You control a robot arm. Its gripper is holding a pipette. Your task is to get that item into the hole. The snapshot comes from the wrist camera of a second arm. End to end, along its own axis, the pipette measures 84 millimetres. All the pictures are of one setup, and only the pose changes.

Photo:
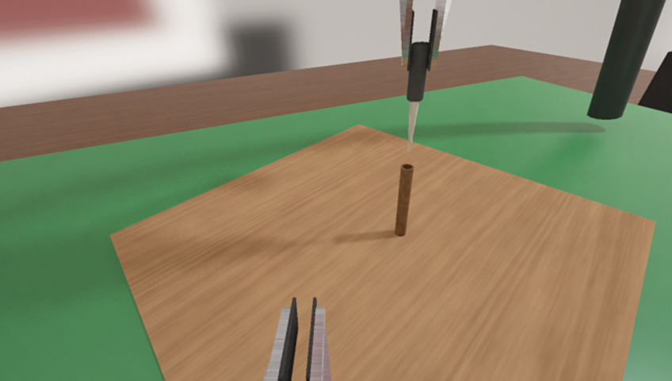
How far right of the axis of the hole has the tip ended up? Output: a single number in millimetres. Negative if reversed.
0.0
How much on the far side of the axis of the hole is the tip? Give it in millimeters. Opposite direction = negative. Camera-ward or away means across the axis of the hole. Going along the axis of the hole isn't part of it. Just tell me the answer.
0.0
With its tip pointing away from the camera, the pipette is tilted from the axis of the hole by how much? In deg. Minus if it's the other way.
0

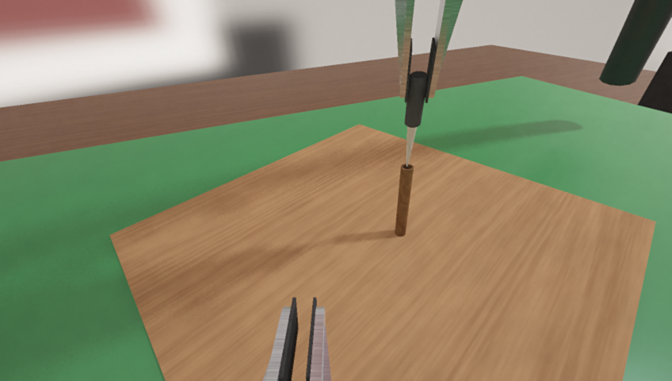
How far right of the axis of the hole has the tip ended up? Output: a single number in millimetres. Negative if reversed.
-0.4
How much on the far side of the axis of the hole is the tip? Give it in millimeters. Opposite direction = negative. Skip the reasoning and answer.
1.4
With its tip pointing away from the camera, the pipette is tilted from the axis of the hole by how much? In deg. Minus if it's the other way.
13

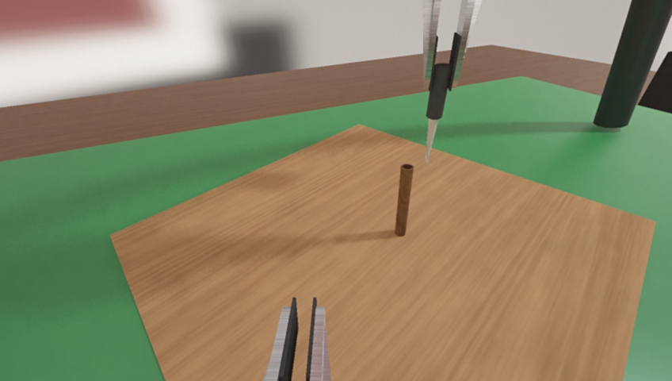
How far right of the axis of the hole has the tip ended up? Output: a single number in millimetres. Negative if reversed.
15.6
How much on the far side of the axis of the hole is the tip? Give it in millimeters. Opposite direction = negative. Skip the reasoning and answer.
7.9
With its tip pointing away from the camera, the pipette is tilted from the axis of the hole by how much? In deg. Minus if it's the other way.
3

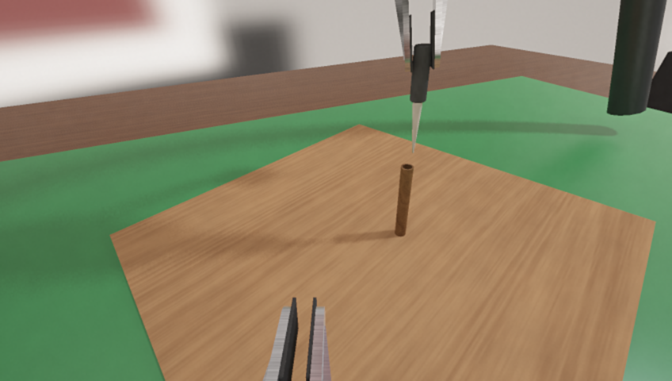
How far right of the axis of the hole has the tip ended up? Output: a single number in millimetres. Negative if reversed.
3.3
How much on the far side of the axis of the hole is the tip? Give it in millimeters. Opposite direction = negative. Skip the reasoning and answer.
1.4
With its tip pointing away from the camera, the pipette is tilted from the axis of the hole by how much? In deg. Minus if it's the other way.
0

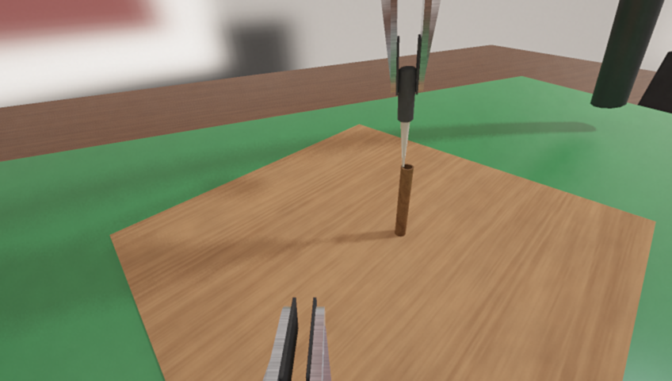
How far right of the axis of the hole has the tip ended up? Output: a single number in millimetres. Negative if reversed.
-3.6
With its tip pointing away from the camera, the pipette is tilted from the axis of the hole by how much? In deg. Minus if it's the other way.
4

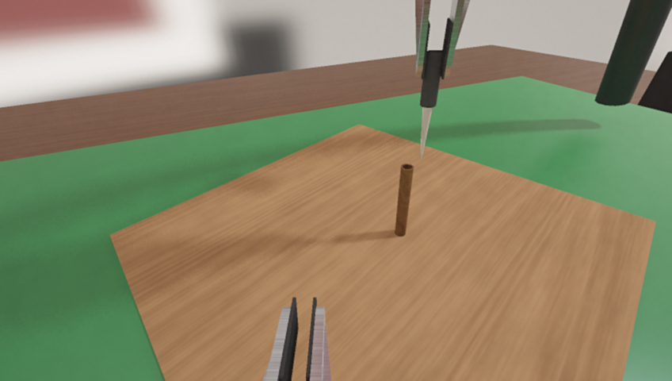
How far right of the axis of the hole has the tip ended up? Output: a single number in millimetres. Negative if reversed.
10.5
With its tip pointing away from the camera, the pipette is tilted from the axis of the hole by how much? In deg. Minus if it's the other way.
-5

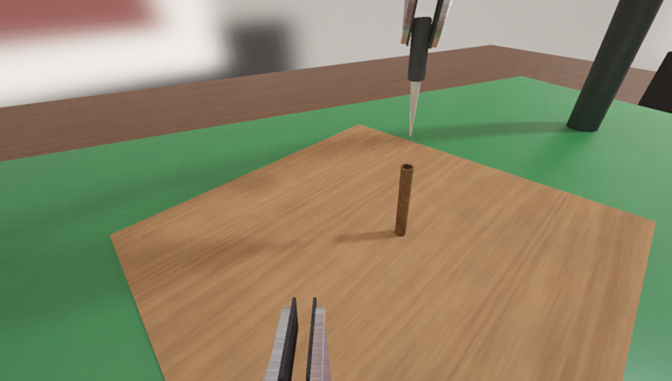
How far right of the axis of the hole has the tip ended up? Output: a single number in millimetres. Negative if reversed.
-0.3
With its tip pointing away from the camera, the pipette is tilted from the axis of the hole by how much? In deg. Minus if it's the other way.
0

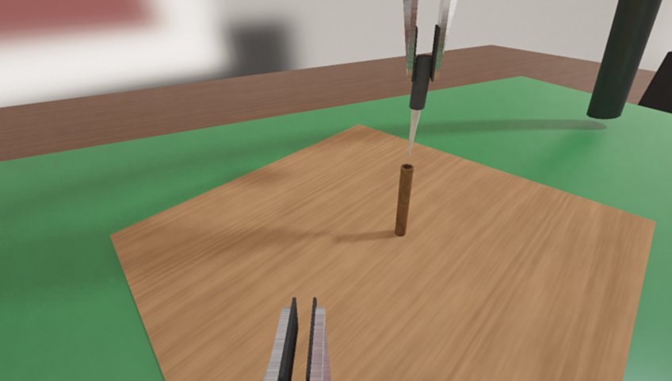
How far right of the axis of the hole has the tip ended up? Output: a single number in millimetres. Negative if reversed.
0.3
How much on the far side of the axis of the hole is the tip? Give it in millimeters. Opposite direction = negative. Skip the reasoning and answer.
11.1
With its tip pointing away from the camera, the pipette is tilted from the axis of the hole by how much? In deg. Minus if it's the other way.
-1
